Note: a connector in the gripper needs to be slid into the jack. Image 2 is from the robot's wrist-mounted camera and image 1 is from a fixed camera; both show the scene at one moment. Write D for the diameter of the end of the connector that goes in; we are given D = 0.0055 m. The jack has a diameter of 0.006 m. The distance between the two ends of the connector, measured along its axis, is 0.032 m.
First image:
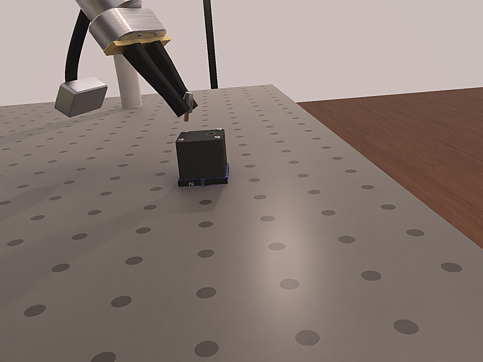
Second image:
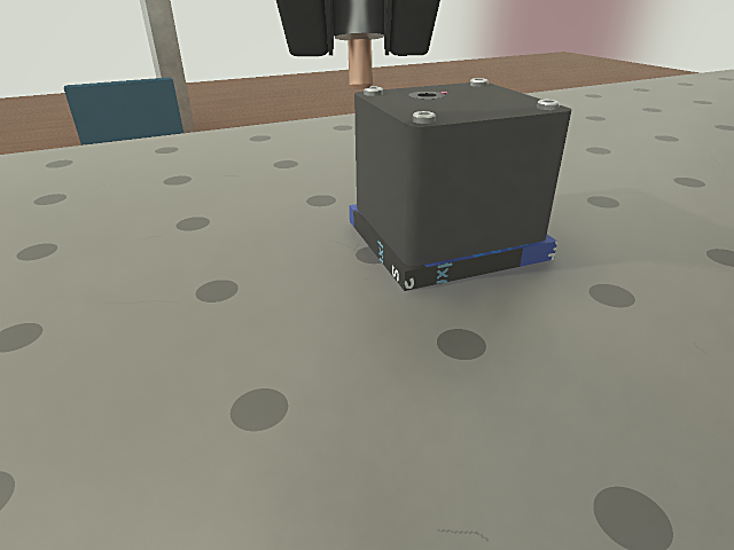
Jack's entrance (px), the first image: (210, 133)
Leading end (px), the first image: (185, 121)
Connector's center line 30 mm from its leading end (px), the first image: (188, 94)
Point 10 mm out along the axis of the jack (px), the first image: (209, 124)
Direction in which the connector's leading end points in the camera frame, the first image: [-0.15, 0.92, 0.37]
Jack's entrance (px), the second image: (427, 95)
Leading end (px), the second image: (361, 88)
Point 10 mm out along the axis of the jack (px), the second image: (428, 60)
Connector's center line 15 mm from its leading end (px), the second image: (358, 17)
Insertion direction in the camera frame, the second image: [0.01, 0.86, 0.52]
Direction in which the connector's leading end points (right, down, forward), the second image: [0.03, 0.95, 0.31]
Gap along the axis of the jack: 9.2 mm
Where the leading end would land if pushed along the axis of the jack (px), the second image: (361, 128)
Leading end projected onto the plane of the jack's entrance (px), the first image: (186, 129)

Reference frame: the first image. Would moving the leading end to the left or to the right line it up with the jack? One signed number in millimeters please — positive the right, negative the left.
25.4

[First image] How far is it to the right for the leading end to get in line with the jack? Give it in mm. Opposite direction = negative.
25.4

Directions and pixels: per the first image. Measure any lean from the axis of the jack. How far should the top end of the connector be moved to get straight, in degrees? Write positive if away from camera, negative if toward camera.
+5°

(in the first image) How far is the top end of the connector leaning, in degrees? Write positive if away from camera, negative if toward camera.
-5°

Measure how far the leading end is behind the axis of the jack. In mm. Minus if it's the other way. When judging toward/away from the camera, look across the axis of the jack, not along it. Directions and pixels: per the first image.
35.0

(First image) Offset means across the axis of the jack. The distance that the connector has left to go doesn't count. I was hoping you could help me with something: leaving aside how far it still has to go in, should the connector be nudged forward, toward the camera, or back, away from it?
forward

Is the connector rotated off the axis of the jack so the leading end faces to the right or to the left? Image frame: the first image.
Left

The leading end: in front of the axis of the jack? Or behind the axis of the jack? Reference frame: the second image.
In front

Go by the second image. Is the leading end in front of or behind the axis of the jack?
In front

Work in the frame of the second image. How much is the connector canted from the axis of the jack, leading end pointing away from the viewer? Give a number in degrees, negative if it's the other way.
-13

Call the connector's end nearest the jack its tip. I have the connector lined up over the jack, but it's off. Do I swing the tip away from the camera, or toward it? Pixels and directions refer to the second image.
Away from the camera.
